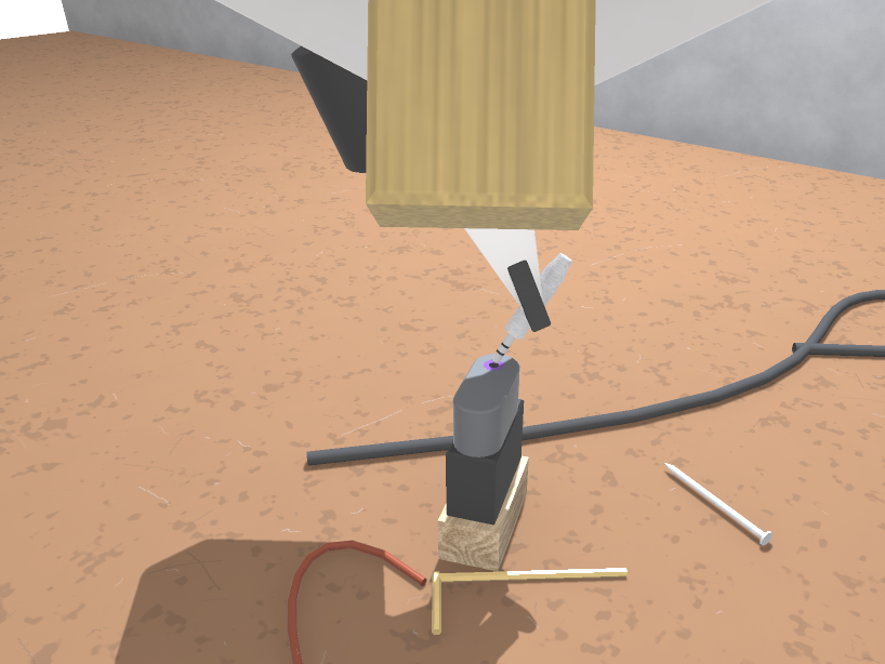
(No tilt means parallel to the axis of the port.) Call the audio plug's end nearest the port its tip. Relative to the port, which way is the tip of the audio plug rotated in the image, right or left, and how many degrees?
Left, 31.3 degrees

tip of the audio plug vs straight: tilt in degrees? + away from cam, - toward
-9.2°

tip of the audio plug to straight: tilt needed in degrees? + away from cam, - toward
+9.2°
